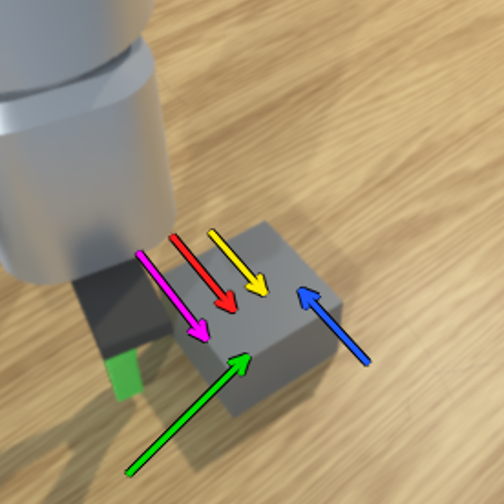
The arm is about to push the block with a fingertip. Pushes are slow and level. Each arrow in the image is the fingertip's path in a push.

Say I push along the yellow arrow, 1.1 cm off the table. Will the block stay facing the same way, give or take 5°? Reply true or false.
false
